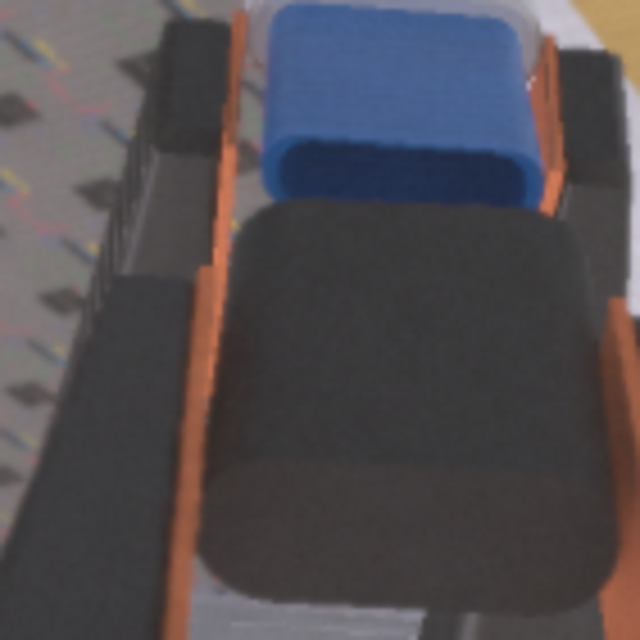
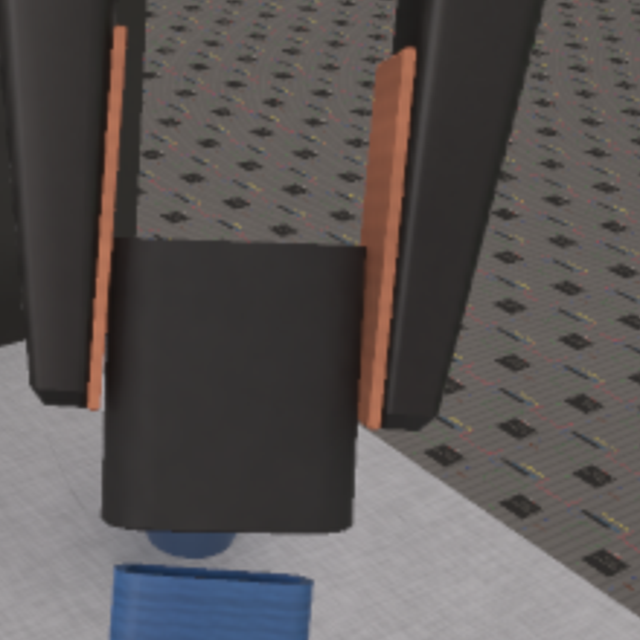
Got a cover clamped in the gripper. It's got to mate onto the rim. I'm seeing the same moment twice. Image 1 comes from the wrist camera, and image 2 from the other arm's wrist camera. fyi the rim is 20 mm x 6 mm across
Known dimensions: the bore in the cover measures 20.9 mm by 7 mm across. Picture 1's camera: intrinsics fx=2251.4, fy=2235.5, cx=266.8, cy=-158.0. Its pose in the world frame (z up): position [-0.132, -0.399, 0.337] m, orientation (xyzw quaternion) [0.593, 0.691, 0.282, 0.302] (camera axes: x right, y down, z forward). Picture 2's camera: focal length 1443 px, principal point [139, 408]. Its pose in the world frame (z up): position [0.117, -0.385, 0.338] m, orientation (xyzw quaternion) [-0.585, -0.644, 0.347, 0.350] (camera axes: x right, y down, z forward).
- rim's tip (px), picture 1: [402, 180]
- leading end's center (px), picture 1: [409, 265]
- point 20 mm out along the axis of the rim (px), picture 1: [413, 345]
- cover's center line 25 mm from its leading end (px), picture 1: [405, 512]
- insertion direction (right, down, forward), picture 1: [0.02, -0.37, 0.93]
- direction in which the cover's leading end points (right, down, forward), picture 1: [0.07, -0.40, 0.91]
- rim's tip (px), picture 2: [213, 574]
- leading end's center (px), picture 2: [226, 523]
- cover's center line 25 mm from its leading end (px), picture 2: [236, 265]
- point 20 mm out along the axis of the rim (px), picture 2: [229, 375]
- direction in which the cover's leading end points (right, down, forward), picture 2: [-0.03, 0.99, 0.11]
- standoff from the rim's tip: 5.7 mm
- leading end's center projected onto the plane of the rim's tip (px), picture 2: [222, 580]
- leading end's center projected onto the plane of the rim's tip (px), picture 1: [406, 221]

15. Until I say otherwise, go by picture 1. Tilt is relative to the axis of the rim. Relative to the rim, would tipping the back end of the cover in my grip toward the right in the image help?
Yes

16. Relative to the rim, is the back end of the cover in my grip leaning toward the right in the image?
No

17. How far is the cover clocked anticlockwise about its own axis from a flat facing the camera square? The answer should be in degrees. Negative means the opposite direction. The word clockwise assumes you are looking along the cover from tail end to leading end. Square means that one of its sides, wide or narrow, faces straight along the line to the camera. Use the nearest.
-1.1

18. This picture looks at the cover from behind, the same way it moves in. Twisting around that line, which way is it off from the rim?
Counterclockwise.

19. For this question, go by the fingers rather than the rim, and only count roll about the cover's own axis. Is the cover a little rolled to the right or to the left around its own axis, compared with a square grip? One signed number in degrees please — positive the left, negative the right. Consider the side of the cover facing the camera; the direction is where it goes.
3.9

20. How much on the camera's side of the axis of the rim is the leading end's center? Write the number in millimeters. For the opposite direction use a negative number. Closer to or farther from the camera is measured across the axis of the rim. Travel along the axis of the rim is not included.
-3.4

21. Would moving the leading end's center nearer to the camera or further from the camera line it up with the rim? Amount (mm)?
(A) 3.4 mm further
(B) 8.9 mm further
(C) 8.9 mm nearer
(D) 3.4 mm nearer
D

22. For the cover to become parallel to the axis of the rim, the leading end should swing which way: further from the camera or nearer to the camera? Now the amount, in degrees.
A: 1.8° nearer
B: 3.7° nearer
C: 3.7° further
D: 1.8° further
D

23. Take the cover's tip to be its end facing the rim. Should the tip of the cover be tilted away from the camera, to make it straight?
Yes

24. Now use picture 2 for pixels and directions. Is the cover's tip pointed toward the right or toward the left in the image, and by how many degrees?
Toward the right, 2.1°

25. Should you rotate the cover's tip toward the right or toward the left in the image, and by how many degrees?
Toward the left, 2.1°

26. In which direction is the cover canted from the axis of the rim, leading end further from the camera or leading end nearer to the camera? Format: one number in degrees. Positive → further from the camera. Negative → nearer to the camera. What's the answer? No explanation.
2.4

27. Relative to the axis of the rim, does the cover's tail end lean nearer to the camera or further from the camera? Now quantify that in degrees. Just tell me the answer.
nearer, 2.4°
